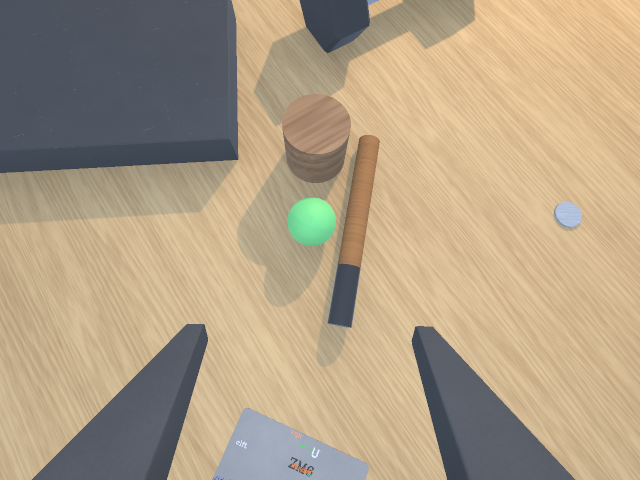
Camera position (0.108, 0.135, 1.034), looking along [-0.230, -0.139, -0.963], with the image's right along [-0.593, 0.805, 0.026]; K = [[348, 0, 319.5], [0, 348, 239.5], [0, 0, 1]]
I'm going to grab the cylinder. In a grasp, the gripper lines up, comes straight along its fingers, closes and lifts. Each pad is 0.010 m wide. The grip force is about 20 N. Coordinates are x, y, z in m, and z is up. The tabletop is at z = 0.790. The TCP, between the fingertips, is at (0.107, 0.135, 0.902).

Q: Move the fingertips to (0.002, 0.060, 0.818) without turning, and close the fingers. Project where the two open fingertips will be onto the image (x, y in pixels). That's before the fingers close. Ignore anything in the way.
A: (260, 142) and (369, 144)

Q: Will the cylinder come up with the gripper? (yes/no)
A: yes

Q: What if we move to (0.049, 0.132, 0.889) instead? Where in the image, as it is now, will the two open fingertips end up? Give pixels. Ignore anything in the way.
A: (299, 218) and (470, 221)

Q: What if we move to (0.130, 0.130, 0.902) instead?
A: (153, 377) and (368, 378)

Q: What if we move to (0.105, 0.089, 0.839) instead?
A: (178, 279) and (315, 281)

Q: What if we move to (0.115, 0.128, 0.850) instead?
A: (215, 337) and (365, 338)
